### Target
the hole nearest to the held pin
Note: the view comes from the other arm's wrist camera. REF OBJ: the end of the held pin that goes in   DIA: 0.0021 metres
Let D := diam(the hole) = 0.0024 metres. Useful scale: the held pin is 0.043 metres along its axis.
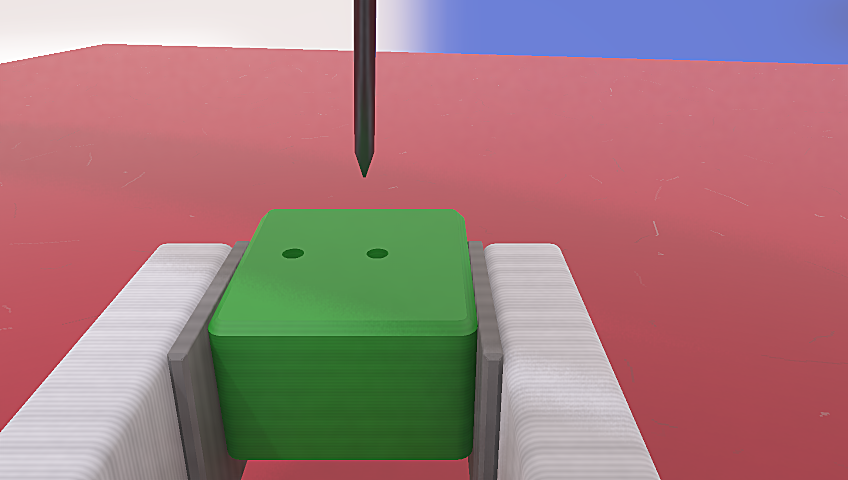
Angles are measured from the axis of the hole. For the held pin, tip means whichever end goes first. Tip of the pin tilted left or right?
Left

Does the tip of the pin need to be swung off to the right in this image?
Yes.

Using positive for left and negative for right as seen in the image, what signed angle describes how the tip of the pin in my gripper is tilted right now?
2°

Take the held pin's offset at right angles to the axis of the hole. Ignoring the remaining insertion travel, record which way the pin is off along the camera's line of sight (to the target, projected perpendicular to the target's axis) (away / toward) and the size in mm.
Away, 1 mm

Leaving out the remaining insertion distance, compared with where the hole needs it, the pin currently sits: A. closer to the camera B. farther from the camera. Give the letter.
B

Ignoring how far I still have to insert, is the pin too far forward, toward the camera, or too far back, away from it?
It's too far back.

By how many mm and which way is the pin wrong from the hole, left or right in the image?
1 mm left

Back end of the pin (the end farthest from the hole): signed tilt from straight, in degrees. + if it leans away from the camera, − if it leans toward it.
-11°

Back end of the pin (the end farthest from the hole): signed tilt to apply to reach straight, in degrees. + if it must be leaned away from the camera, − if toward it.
11°
